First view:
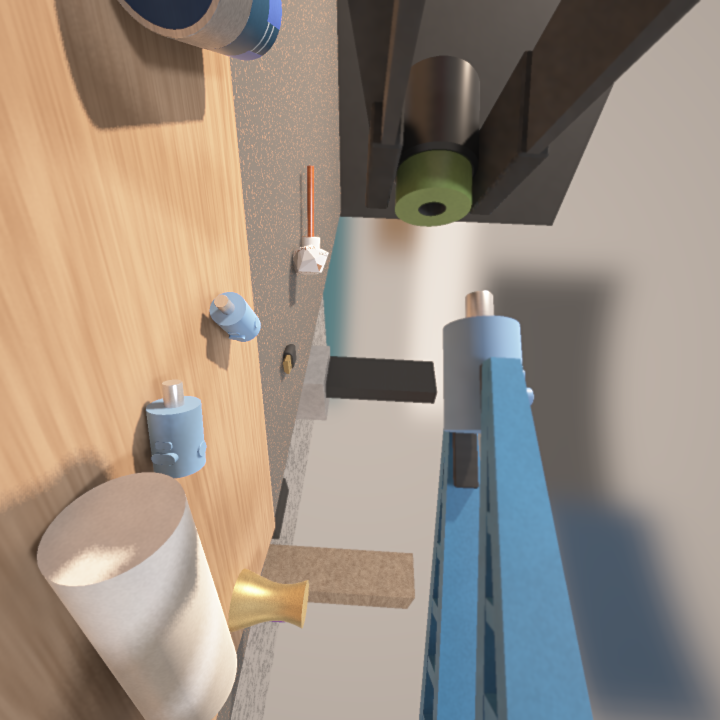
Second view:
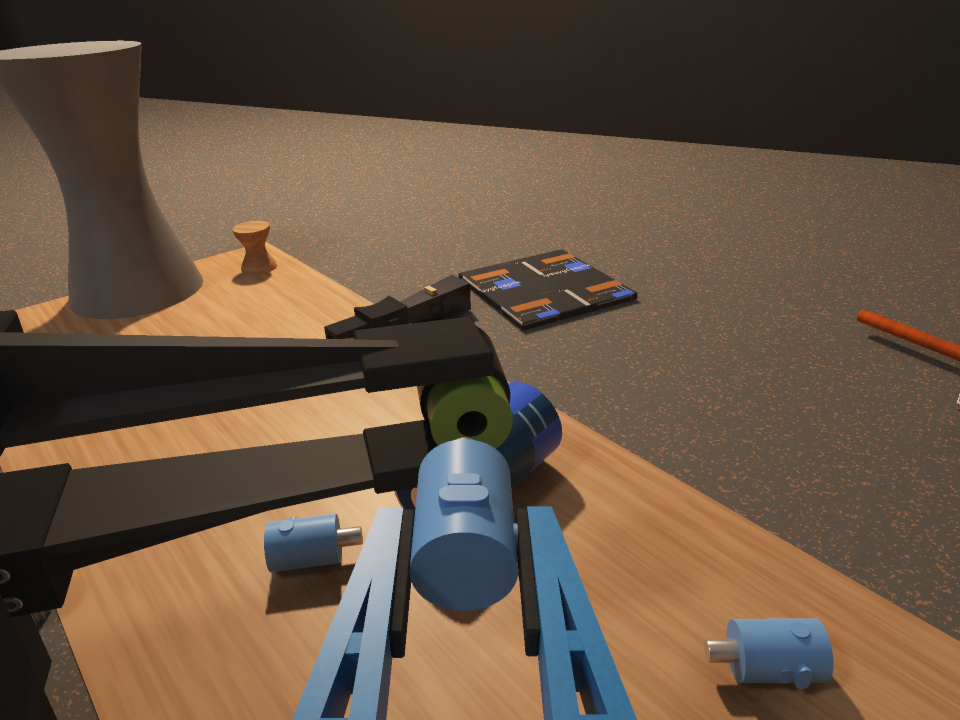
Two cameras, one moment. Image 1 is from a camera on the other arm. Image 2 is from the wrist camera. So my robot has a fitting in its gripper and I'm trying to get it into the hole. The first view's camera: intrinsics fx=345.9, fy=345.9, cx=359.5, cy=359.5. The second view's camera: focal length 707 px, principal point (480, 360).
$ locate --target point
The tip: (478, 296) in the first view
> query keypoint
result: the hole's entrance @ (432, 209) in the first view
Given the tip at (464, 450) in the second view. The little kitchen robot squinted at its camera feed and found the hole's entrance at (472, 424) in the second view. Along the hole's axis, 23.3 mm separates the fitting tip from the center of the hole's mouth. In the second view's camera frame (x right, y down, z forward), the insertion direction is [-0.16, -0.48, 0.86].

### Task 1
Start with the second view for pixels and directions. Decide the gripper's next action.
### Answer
Swing the fitting's tail end 8° to the right, pivoting on its tip. Move the fitting 0.29 cm to the right and 1.12 cm further from the camera. Then slide it straight in.

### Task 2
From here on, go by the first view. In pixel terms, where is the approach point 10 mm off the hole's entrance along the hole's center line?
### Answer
(430, 247)

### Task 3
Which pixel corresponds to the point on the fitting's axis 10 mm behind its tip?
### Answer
(480, 337)

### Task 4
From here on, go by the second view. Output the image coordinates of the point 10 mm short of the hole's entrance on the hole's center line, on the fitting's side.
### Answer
(479, 450)

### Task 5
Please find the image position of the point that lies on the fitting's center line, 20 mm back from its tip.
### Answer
(464, 522)

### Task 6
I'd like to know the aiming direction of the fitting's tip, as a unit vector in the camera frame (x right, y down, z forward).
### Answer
[-0.02, -0.49, 0.87]

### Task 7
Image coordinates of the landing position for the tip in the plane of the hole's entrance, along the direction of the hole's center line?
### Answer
(449, 386)

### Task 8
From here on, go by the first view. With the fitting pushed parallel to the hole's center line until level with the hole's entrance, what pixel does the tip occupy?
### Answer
(480, 200)
